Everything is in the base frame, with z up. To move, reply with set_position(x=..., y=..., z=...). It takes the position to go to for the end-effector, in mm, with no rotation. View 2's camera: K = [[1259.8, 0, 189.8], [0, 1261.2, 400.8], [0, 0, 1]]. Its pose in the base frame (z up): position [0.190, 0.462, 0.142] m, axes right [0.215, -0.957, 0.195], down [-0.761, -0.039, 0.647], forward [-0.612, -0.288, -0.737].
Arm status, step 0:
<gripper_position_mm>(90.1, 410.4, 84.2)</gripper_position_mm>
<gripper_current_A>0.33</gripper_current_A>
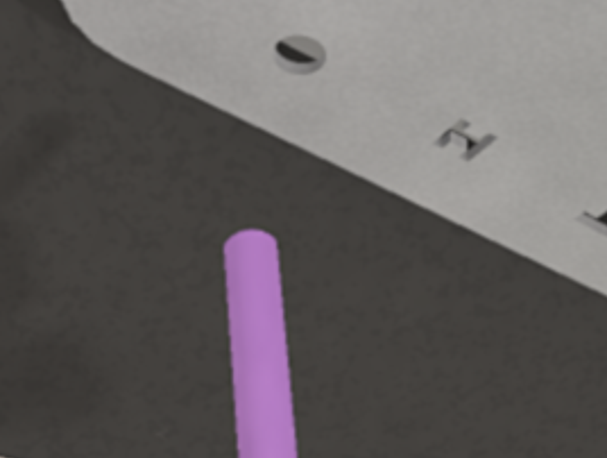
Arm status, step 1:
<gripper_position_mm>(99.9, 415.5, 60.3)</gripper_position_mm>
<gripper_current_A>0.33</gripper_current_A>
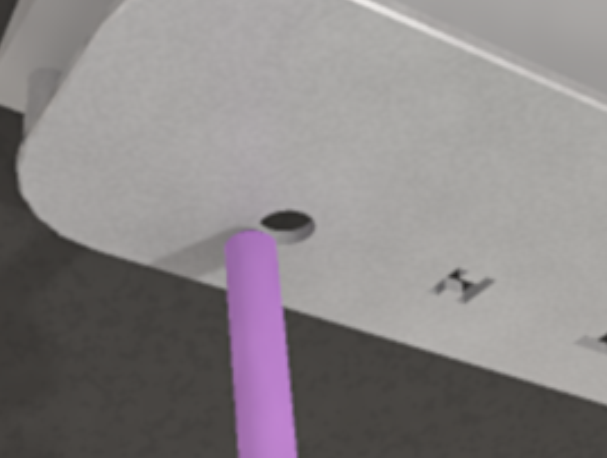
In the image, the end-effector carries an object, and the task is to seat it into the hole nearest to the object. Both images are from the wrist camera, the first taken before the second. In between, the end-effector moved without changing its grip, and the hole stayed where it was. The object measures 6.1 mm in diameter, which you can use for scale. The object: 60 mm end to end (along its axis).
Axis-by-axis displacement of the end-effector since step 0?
(9.8, 5.1, -23.9)

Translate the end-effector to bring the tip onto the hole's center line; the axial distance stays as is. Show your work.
Now at (99.9, 415.5, 60.3)
Move by (2.7, -3.5, 1.5)
x: 99.9 + 2.7 = 102.6
y: 415.5 - 3.5 = 412.0
z: 60.3 + 1.5 = 61.8
Answer: set_position(x=102.6, y=412.0, z=61.8)

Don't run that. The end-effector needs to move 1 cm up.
set_position(x=99.9, y=415.5, z=70.3)
